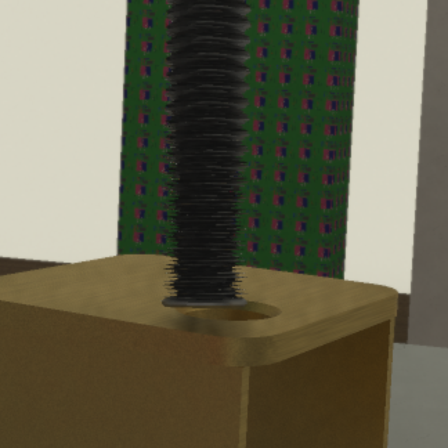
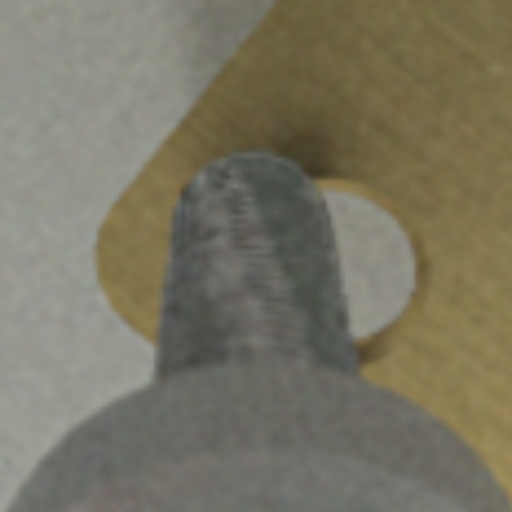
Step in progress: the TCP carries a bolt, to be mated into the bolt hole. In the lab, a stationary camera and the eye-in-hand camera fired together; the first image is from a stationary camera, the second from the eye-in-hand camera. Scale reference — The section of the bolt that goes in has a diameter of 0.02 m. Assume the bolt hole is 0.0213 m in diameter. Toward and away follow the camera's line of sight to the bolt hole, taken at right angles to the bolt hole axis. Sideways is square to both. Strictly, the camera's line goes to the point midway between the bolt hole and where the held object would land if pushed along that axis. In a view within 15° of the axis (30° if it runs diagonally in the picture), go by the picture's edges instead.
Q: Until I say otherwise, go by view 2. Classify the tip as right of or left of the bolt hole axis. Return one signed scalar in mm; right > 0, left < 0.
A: -11
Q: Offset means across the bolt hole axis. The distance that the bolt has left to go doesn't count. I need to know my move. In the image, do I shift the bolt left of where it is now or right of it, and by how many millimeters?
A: Right of it, 11 mm
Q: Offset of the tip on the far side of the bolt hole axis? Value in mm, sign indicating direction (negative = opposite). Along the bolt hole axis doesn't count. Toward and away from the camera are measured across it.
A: -2
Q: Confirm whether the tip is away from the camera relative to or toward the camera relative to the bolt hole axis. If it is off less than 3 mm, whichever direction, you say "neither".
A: neither
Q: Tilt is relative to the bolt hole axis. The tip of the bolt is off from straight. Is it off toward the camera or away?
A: away
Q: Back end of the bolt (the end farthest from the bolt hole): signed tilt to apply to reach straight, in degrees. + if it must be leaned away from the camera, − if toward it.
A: 4°
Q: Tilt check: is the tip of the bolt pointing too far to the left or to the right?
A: left
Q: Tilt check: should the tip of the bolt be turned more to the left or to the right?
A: right
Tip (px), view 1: (204, 306)
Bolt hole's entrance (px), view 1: (228, 309)
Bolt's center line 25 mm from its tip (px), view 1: (205, 196)
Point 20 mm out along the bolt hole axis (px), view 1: (232, 225)
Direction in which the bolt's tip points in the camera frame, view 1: [-0.01, 1.00, -0.08]
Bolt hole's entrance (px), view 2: (330, 276)
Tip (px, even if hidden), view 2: (252, 227)
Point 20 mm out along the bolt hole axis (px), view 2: (311, 325)
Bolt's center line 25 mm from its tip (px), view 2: (254, 283)
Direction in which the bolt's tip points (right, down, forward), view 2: [-0.09, -0.37, 0.93]
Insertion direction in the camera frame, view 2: [0.06, -0.38, 0.92]
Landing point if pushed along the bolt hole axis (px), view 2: (255, 221)
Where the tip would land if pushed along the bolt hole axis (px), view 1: (203, 317)
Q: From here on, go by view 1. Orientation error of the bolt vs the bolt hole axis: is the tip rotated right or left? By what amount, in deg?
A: Right, 2 degrees
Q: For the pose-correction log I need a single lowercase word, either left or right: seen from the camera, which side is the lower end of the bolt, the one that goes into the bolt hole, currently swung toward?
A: right
